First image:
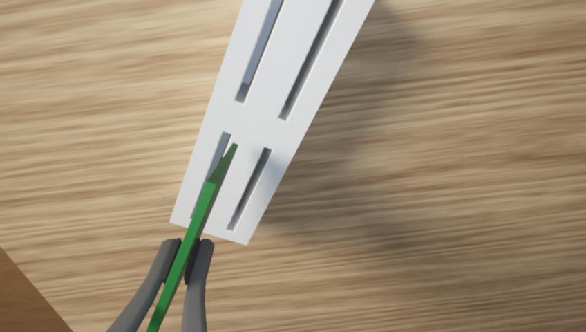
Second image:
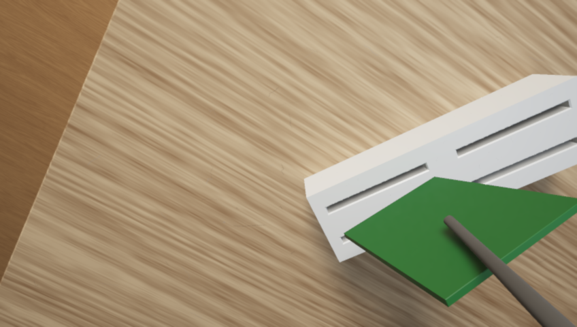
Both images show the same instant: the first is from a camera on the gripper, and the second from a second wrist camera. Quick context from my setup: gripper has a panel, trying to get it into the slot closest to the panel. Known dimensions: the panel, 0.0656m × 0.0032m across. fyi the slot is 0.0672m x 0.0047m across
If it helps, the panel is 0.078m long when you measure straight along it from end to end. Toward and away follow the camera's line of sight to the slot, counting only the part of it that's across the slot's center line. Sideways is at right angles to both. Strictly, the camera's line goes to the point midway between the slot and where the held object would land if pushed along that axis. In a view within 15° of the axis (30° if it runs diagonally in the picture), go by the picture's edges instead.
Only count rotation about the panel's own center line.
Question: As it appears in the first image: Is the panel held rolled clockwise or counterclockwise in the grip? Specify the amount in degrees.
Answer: Clockwise, 23°
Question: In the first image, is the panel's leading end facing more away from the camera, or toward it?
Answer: Away
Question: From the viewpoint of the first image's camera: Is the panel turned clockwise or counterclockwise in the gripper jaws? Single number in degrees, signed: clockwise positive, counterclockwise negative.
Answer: 23
